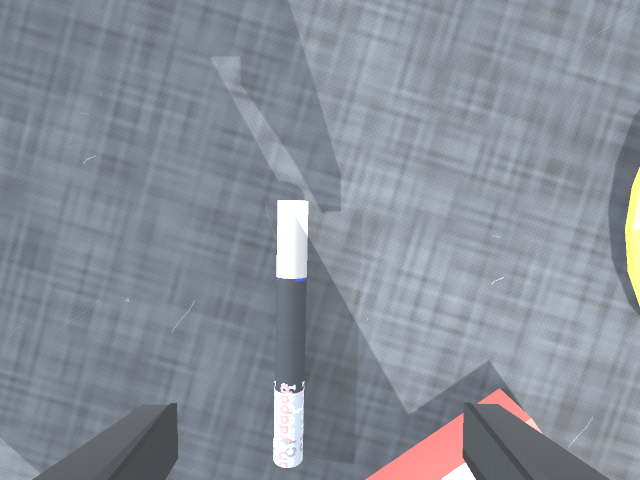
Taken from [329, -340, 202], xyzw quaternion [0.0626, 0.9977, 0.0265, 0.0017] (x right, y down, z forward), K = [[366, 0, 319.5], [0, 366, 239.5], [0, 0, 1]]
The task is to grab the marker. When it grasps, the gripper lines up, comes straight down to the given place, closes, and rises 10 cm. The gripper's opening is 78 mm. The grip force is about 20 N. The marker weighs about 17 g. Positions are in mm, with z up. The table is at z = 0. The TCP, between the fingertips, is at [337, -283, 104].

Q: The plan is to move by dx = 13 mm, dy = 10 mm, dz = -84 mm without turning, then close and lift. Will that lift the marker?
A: No.

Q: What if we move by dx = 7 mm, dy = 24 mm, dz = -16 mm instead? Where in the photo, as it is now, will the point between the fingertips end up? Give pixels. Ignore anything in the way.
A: [306, 476]

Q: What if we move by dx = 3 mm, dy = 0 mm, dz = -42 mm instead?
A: [312, 368]

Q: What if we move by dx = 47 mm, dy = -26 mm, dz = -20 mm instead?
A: [167, 336]
